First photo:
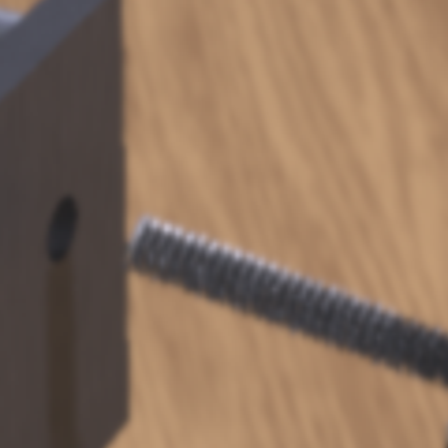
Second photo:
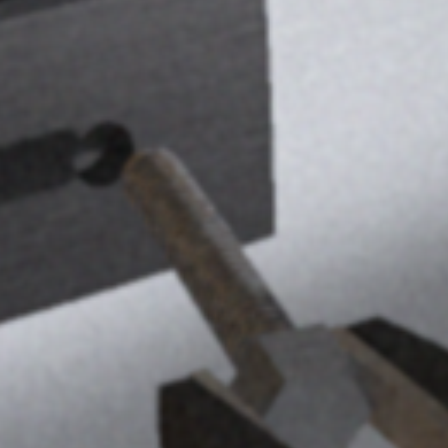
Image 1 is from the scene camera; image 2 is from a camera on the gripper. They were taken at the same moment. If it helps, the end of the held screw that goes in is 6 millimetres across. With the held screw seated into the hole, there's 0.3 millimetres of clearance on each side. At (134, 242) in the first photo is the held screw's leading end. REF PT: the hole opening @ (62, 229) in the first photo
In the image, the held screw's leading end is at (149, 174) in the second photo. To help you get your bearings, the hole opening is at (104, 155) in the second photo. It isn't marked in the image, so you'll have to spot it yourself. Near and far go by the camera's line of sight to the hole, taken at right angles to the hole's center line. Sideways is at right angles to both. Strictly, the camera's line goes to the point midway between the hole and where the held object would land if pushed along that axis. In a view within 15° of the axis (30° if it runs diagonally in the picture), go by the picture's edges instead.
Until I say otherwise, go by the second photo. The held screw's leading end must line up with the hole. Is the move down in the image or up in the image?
Down

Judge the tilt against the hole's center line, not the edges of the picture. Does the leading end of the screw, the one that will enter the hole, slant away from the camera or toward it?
away

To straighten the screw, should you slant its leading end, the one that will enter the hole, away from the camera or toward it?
toward

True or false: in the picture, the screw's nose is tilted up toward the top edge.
True

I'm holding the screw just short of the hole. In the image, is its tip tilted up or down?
Up
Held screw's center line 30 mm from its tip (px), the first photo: (429, 354)
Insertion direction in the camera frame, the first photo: [-0.95, -0.21, 0.22]
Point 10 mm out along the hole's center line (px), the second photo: (156, 188)
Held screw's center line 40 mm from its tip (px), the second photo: (307, 413)
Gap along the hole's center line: 0.78 cm
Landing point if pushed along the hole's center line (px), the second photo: (110, 149)
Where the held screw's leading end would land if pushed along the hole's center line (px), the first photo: (60, 225)

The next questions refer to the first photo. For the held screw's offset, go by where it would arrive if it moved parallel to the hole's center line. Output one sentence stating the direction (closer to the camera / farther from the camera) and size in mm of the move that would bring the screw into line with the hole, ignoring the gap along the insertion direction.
Move it 0.7 mm farther from the camera.

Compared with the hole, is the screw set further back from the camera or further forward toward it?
Further forward

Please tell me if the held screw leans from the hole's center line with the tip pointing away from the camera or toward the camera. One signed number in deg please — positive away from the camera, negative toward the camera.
-10.6
